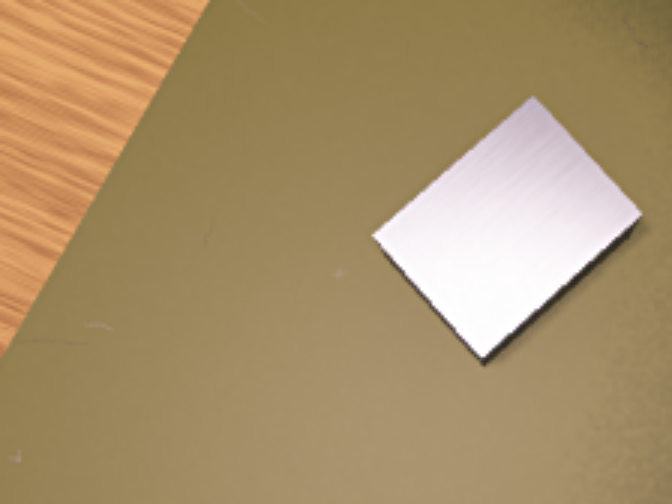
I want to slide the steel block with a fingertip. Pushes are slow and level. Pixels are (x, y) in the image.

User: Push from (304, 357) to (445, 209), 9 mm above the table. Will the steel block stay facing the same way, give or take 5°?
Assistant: No.
